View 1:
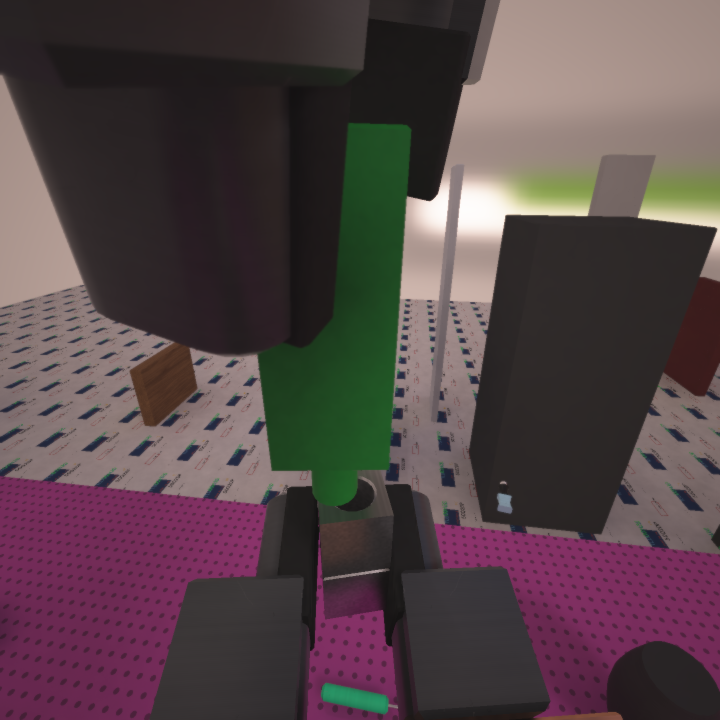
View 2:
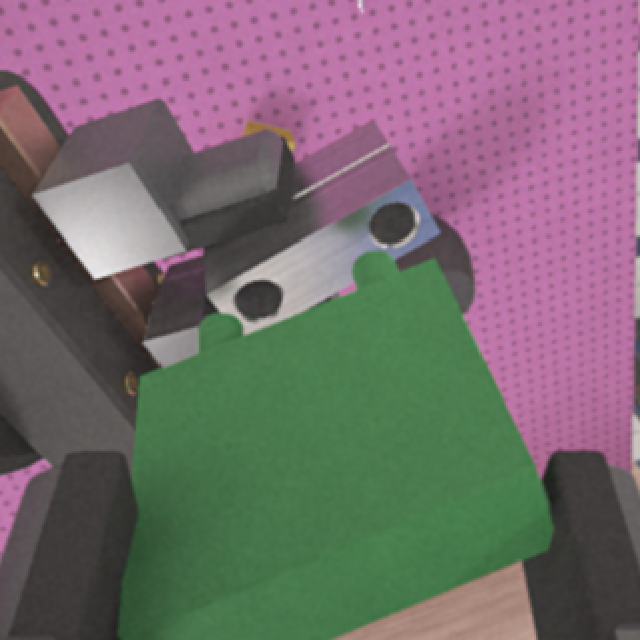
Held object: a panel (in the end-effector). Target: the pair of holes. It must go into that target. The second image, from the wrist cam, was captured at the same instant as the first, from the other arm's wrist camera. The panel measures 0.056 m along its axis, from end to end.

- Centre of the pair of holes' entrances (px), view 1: (344, 447)
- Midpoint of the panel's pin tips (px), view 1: (337, 438)
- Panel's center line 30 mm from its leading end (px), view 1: (335, 306)
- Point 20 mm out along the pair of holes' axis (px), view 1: (343, 374)
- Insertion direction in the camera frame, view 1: [-0.01, 0.91, 0.42]
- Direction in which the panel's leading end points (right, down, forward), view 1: [-0.02, 0.89, 0.46]
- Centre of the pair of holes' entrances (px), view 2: (326, 263)
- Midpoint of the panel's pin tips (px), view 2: (296, 297)
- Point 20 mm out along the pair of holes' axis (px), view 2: (348, 328)
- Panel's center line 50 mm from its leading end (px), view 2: (344, 545)
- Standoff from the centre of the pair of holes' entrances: 8.0 mm
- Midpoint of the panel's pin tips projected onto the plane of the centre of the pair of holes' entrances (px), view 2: (290, 272)
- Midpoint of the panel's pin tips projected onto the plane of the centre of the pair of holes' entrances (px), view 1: (338, 467)

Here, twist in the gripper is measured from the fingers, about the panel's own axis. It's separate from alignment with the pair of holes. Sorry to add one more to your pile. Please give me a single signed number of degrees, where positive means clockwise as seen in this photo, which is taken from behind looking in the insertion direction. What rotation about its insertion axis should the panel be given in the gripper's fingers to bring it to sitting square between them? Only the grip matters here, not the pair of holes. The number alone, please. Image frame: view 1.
22

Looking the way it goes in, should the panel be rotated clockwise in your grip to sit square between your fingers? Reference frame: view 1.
Yes

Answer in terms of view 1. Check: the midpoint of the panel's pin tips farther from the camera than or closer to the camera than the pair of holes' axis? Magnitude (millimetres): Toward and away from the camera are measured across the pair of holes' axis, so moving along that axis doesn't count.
Closer, 6.9 mm

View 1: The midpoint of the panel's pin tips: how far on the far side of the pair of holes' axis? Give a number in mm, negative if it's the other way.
-6.9

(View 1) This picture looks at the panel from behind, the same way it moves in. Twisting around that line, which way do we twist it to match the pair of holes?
Counterclockwise.

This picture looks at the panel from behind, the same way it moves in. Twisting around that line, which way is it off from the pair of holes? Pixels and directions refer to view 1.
Clockwise.

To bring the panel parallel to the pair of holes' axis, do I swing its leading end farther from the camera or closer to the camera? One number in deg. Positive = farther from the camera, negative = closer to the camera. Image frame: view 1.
-2

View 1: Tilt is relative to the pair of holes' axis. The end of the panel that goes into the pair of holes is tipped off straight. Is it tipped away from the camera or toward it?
away

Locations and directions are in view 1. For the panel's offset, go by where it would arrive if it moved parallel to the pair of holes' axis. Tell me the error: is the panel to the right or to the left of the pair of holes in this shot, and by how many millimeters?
To the left, 1.5 millimeters

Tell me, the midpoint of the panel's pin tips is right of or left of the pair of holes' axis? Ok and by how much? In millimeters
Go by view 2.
Left, 7.0 mm

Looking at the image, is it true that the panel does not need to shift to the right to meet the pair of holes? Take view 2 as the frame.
No
